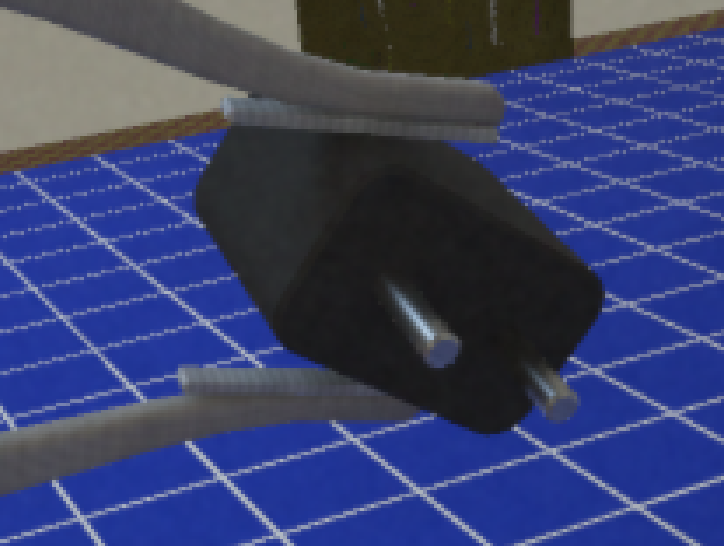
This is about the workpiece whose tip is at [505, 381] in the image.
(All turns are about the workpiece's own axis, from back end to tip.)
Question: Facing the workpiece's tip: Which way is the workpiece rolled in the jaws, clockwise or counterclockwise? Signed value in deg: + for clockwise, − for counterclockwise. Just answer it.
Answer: 23
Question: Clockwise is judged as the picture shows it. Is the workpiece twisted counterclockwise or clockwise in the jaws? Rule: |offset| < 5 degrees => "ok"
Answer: clockwise
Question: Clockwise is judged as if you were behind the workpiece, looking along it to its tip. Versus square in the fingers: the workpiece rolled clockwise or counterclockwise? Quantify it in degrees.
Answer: 23 degrees counterclockwise
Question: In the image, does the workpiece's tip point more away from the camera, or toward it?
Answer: toward
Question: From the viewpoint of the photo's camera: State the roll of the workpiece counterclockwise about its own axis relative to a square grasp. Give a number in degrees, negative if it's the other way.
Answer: -23
